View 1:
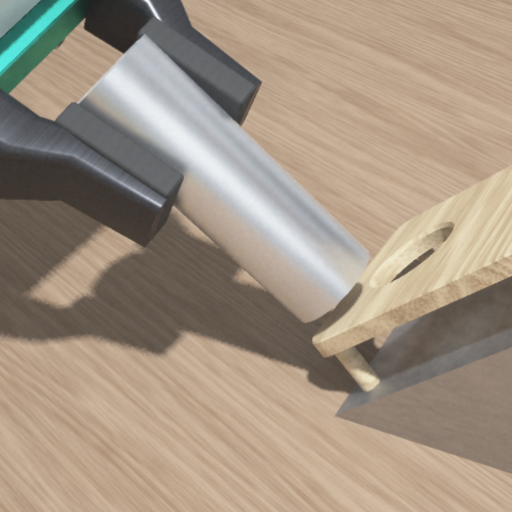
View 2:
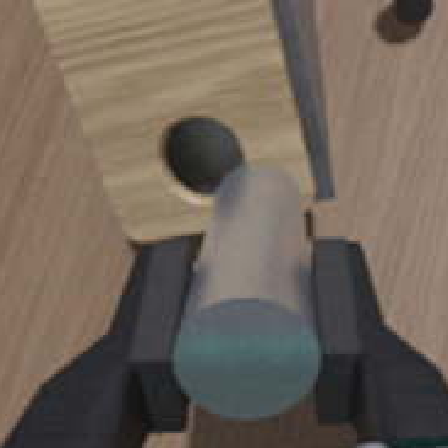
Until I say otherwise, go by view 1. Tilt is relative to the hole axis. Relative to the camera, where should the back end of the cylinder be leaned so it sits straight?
Away from the camera

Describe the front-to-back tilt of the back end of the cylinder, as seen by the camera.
Leaning toward the camera

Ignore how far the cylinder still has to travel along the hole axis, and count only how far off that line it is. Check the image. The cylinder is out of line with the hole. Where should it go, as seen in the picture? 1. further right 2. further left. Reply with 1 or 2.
1

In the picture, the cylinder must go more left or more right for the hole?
More right

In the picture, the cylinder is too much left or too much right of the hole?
Too much left

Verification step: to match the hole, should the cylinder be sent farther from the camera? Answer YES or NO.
YES

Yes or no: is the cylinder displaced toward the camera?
Yes

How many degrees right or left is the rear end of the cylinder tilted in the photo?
8° left.

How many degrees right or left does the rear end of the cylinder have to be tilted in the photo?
8° right.

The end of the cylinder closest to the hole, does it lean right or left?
It leans right.
